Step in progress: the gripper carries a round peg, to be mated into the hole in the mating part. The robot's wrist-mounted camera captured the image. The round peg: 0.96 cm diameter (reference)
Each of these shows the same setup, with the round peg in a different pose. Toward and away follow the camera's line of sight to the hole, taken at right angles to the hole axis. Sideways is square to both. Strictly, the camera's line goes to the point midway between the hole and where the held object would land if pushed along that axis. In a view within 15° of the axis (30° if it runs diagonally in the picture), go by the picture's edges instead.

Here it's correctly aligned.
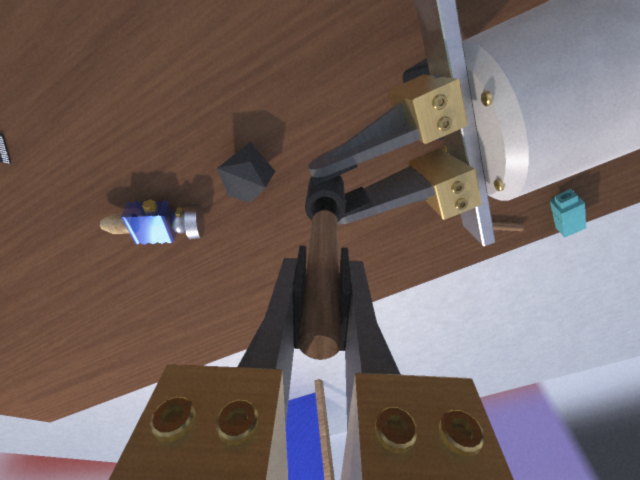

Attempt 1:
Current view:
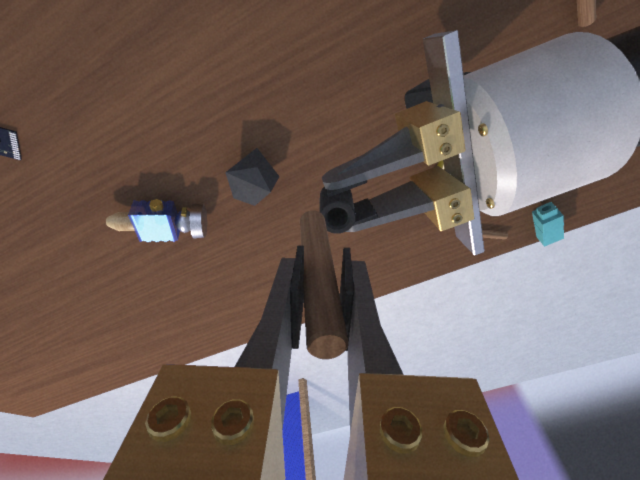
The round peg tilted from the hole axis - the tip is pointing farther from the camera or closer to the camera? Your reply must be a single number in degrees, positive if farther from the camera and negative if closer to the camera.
-0.1
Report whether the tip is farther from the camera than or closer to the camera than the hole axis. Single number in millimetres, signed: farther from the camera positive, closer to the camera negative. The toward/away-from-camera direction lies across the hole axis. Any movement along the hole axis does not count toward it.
-11
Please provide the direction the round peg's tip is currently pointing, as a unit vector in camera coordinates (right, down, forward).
[-0.08, -0.53, 0.84]

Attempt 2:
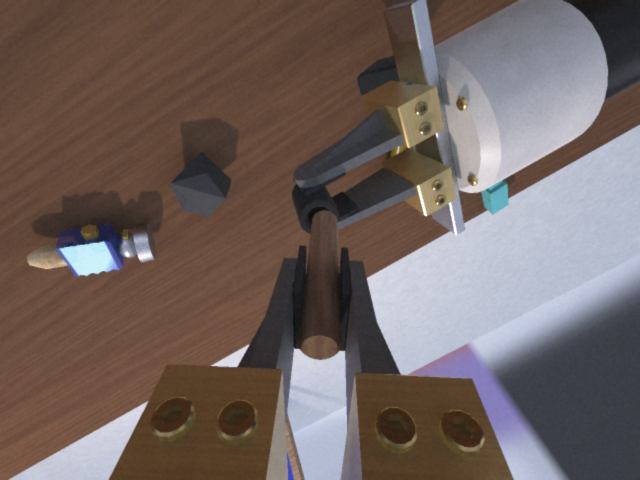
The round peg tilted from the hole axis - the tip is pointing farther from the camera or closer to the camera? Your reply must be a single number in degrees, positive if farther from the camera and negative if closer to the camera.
5.4
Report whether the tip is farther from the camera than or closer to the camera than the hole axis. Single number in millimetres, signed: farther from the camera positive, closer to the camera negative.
-3
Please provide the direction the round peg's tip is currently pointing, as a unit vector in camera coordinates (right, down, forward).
[0.03, -0.53, 0.85]

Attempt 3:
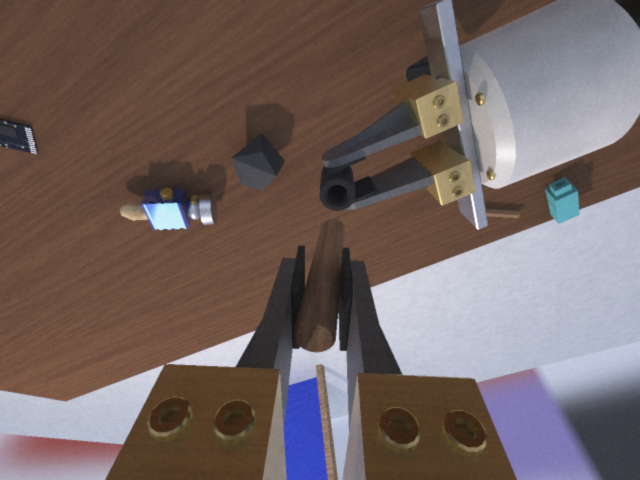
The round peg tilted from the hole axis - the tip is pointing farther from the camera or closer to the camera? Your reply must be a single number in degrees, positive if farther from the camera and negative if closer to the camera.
8.5
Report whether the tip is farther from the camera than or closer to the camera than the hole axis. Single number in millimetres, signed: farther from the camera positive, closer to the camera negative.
0
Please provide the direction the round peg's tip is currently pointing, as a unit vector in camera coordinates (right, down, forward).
[0.11, -0.43, 0.90]

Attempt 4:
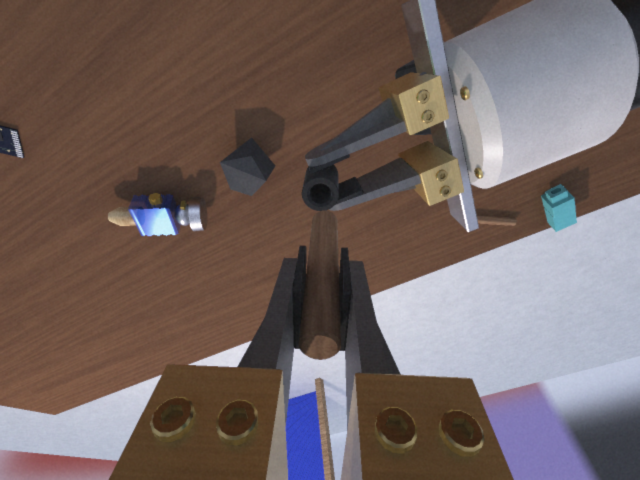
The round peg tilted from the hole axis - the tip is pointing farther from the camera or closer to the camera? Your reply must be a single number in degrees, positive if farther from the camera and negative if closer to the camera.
0.0
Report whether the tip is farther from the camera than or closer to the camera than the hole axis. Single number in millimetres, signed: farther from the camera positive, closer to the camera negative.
0
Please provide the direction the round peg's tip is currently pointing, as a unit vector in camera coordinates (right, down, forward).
[0.03, -0.53, 0.85]

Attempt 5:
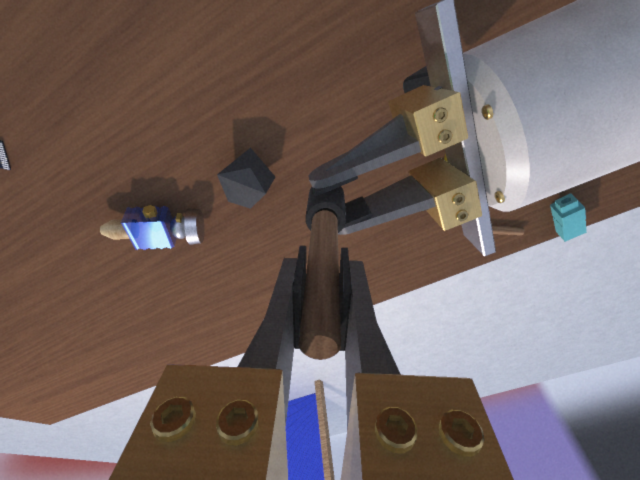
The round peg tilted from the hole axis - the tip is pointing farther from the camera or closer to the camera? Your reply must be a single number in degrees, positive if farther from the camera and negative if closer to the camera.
0.0
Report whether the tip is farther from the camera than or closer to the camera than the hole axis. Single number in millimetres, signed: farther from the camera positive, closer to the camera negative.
-4
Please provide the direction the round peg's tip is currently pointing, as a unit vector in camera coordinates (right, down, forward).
[0.03, -0.53, 0.85]

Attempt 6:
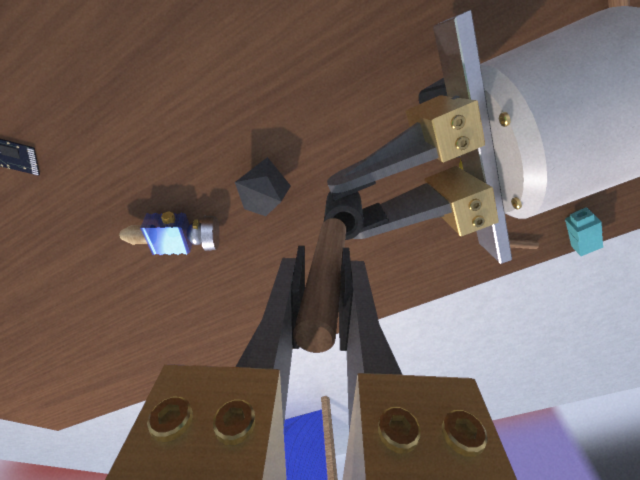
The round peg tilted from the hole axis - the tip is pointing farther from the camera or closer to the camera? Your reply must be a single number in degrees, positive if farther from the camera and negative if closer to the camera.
3.3
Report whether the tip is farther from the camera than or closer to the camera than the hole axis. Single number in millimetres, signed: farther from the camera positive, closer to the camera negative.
-3
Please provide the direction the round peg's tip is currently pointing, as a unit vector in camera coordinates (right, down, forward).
[0.11, -0.44, 0.89]

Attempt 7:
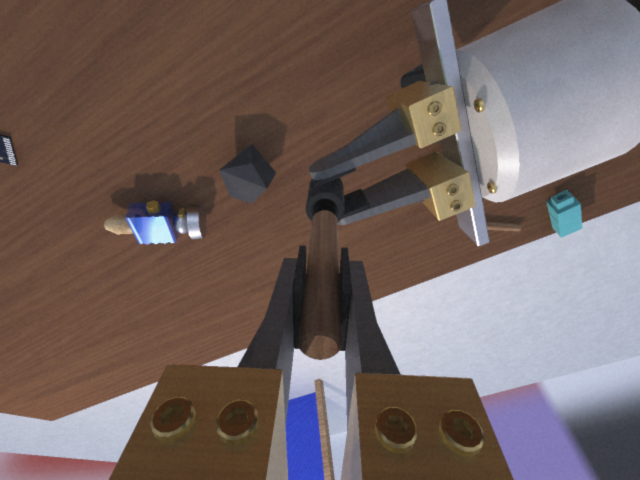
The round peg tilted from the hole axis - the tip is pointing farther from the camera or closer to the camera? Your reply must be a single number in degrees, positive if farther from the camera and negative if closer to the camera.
0.0
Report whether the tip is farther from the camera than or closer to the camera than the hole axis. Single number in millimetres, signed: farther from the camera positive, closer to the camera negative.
-3
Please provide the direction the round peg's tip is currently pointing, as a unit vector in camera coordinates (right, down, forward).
[0.03, -0.53, 0.85]
